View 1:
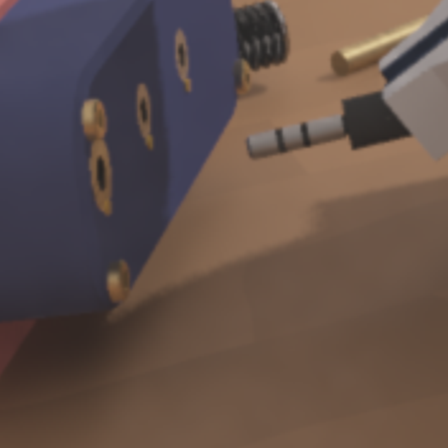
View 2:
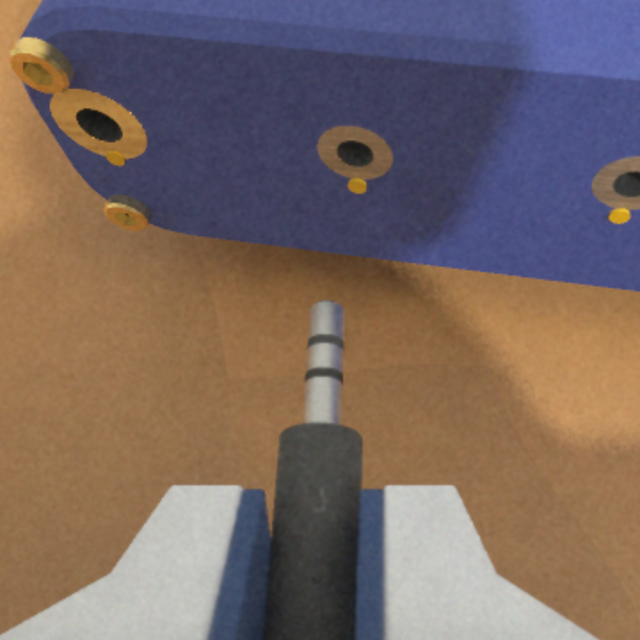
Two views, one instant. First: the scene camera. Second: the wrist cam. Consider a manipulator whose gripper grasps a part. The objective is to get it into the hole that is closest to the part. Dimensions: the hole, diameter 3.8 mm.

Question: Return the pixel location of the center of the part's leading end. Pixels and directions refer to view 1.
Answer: (247, 148)
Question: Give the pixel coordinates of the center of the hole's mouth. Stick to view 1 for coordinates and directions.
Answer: (143, 110)
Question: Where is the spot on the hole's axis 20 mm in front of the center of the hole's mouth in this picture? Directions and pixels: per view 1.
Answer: (285, 94)
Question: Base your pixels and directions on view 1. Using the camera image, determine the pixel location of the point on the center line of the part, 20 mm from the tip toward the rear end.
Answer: (389, 115)
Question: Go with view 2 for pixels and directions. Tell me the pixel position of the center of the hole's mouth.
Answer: (355, 153)
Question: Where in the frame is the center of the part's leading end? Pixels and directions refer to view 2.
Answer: (327, 307)
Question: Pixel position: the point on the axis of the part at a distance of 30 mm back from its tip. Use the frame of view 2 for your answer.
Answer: (311, 638)
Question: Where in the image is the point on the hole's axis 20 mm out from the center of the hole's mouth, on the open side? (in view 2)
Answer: (312, 330)
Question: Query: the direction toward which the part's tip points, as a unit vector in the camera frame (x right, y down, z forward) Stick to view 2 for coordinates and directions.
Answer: [0.00, -0.85, 0.53]
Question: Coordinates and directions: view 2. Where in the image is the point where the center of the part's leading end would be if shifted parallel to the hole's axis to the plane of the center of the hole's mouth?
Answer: (353, 197)
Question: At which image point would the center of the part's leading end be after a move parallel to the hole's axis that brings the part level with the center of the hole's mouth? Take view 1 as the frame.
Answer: (149, 159)
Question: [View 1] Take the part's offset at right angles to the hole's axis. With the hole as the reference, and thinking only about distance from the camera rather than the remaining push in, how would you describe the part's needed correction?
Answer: Closer to the camera
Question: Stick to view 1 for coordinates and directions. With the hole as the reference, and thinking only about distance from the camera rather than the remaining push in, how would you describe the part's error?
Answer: Further from the camera than the target
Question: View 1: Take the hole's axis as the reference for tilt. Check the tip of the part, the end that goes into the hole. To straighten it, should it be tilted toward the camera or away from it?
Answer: Away from it
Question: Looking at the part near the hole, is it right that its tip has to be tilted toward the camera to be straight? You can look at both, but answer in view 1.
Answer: No
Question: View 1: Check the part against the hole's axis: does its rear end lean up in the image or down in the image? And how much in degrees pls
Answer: Up, 7°
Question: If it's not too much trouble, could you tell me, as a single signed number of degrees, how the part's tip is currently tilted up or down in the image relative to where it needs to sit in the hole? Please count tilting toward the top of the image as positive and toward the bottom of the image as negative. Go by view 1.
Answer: -7°
